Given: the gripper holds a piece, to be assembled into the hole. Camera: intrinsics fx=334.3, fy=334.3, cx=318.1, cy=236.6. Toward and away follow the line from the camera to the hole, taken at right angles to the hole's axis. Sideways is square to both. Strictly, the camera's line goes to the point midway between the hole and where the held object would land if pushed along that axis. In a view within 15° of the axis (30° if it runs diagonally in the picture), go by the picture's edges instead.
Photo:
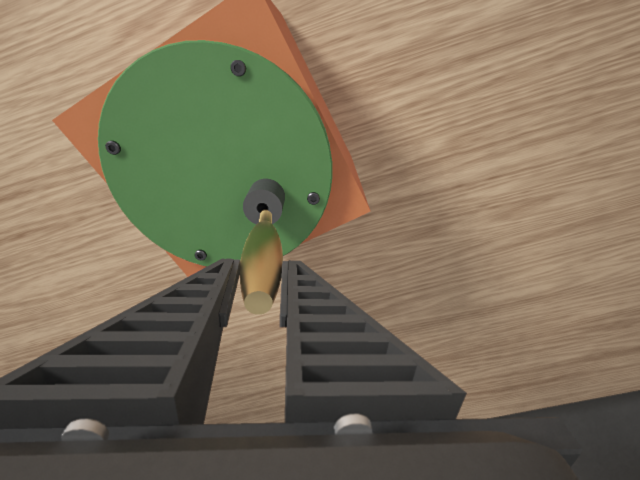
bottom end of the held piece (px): (266, 215)
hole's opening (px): (262, 208)
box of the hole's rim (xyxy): [256, 202, 268, 213]
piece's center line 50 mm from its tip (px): (260, 274)
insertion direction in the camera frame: [0.00, -0.47, 0.88]
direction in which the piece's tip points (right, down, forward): [-0.11, -0.40, 0.91]
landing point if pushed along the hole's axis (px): (269, 205)
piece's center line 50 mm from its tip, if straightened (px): (242, 285)
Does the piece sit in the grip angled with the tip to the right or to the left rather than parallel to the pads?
left
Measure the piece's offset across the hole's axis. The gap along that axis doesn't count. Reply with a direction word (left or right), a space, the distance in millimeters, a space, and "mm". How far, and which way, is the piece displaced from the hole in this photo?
right 2.5 mm
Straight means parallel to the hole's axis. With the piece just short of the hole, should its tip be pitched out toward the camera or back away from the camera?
Out toward the camera
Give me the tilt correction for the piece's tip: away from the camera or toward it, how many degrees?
Toward the camera, 6°
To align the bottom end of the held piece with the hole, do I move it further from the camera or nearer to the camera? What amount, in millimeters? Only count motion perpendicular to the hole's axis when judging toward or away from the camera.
further, 2.6 mm
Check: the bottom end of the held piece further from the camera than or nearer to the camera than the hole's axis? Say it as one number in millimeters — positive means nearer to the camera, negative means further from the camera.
2.6
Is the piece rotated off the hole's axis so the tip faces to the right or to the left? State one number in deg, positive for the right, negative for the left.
-4
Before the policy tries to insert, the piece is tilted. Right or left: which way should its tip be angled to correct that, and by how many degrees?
Right, 4 degrees
